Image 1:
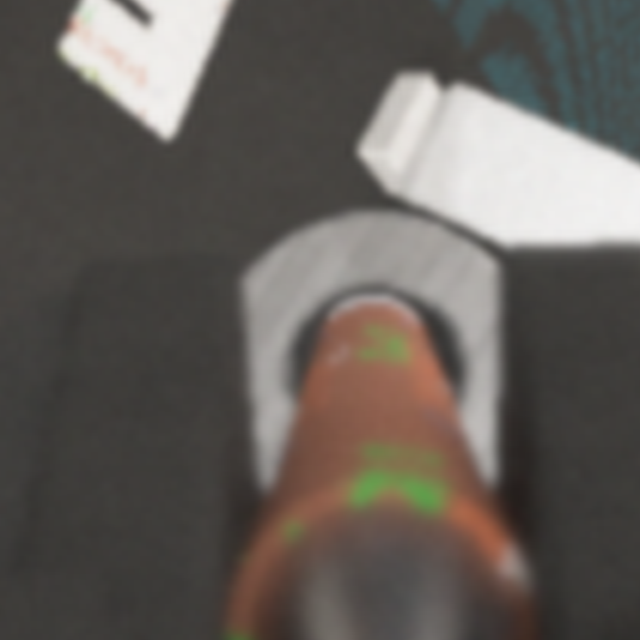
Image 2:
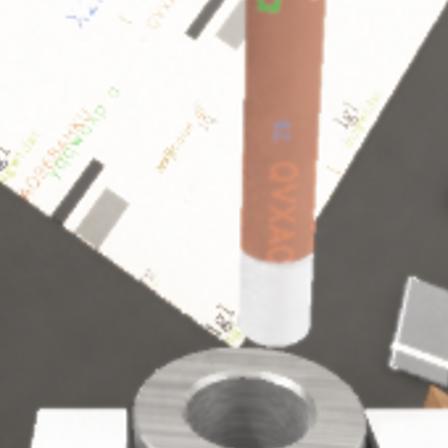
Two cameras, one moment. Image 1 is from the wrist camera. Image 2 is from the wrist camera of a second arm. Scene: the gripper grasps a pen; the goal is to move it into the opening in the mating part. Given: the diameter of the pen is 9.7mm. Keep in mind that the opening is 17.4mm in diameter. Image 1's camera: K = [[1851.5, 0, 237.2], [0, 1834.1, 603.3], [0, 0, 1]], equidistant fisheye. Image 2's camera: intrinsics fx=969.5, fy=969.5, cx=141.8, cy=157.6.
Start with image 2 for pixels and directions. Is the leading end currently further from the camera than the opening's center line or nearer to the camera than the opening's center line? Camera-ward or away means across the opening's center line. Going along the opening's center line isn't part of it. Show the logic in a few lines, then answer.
Leading end at [272, 331], opening at [248, 408]
Gap along the axis ≈ 11.1 mm
Pushed straight in, it lands at [270, 400]
Its miss has a component of 9.4 px further from the camera
Scale that way ≈ 4.23 px/mm
Offset = 9.4 / 4.23 = 2.2 mm
Answer: Further
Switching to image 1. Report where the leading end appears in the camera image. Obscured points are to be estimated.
[372, 345]
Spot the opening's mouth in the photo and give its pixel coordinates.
[375, 373]
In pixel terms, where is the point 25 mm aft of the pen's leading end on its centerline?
[373, 369]
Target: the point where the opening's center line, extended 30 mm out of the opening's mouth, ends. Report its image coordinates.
[377, 407]
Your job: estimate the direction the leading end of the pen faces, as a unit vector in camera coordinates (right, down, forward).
[0.07, -0.22, 0.97]
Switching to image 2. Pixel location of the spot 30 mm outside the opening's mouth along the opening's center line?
[254, 211]
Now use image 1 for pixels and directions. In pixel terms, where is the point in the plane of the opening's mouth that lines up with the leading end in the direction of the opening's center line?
[372, 336]
